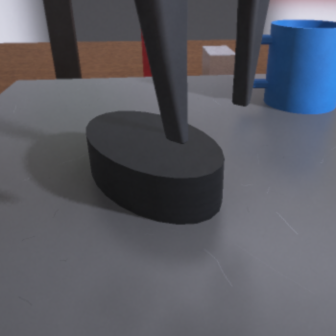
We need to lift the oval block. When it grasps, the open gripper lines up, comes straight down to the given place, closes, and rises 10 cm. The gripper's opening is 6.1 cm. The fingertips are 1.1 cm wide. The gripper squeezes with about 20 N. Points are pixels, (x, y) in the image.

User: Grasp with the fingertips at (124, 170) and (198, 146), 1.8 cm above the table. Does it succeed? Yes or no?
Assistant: No
